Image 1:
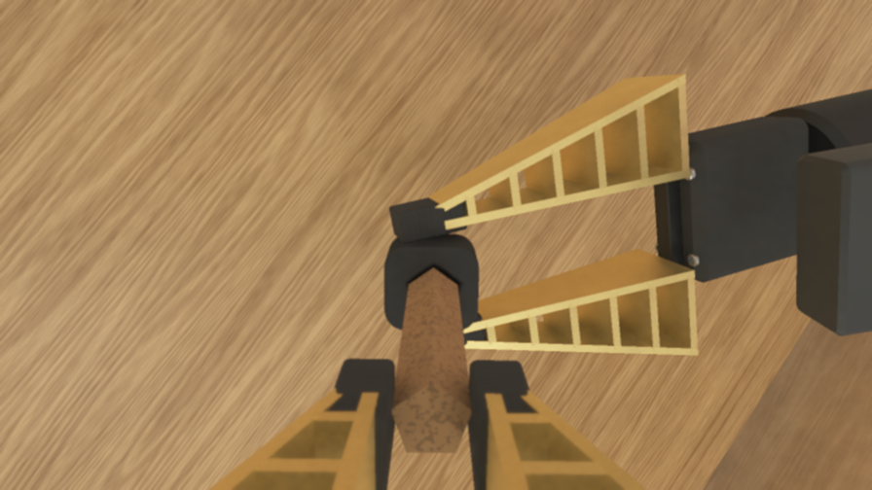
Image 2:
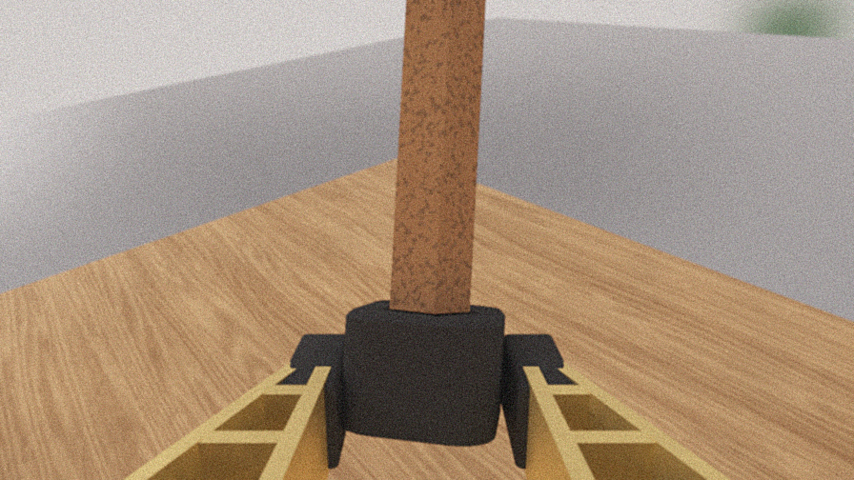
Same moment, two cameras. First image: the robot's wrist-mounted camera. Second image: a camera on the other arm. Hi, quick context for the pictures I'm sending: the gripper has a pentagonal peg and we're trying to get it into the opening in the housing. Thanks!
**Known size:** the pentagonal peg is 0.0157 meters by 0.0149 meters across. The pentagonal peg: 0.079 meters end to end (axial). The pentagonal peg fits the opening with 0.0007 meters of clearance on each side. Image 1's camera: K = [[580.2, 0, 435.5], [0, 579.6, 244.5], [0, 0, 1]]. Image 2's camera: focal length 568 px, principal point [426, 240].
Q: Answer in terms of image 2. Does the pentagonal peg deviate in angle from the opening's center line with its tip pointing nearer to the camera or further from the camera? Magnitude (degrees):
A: 0°
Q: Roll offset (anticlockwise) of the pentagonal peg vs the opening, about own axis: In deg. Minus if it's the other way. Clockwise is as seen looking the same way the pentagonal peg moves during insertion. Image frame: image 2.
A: 0
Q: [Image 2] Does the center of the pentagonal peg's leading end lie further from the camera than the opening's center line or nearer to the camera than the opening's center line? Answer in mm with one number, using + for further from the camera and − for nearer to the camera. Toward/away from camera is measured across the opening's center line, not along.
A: 0
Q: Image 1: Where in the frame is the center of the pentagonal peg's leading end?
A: [433, 292]
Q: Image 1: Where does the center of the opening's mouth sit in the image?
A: [434, 291]
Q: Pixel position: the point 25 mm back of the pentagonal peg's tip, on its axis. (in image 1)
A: [432, 320]
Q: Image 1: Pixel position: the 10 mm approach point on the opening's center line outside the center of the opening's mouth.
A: [433, 301]
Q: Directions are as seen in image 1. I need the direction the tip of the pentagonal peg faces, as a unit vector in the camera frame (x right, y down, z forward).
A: [0.00, -0.24, 0.97]
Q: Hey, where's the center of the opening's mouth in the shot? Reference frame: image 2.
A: [429, 309]
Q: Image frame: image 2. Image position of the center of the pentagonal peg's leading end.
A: [428, 308]
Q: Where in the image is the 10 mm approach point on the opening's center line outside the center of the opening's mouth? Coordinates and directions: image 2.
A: [432, 258]
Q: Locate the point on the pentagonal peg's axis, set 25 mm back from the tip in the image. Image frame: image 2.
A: [434, 182]
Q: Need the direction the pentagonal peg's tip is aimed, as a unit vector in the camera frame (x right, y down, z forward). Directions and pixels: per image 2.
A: [-0.05, 1.00, -0.01]
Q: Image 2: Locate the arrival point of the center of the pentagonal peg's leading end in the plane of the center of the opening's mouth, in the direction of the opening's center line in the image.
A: [428, 309]
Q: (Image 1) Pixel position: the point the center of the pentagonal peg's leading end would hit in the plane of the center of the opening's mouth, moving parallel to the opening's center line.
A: [433, 292]
